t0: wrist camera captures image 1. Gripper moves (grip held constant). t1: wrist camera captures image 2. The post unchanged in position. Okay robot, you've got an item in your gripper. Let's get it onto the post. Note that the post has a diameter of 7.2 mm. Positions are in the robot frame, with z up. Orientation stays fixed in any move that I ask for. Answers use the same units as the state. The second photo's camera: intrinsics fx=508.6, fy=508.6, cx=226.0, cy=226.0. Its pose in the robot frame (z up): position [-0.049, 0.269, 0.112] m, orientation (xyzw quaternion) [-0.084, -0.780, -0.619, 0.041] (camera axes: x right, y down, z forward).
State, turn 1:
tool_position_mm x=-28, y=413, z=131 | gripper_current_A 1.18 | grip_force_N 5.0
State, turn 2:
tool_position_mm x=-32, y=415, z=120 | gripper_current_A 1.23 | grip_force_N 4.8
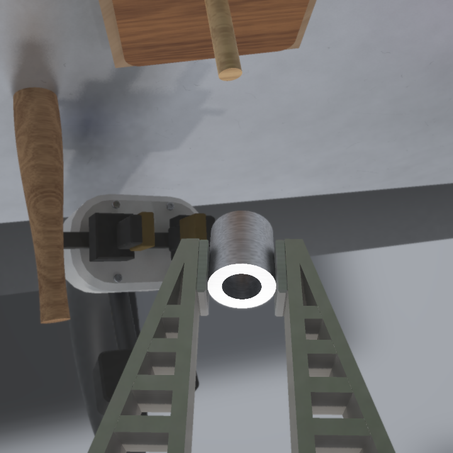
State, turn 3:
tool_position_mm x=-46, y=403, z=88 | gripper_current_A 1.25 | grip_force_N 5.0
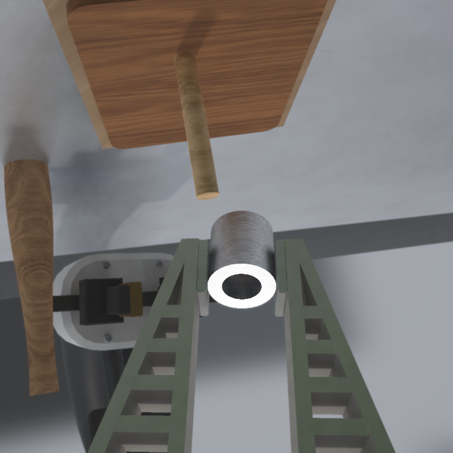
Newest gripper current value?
1.25 A

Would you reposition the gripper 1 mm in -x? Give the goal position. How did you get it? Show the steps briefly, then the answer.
Now at x=-46, y=403, z=88
Move by x=-1, y=0, z=0
x: -46 - 1 = -47
y: 403 + 0 = 403
z: 88 + 0 = 88
So: x=-47, y=403, z=88

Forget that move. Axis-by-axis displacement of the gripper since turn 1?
x=-18, y=-10, z=-43
